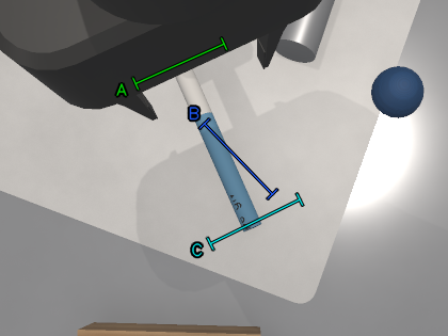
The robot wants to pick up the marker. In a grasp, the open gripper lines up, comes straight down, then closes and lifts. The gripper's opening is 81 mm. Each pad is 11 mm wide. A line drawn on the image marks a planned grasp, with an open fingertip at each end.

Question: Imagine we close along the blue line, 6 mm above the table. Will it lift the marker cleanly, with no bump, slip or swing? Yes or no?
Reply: No
